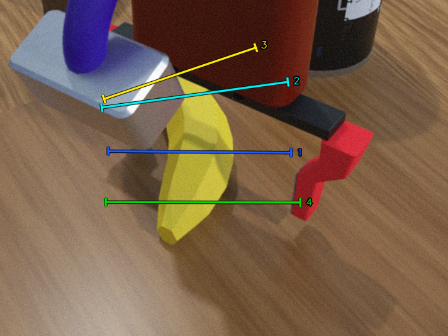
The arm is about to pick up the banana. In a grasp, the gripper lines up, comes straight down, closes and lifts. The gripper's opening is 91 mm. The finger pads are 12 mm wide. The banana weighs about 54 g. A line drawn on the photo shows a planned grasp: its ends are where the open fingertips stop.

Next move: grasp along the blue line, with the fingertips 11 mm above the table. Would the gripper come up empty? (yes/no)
no
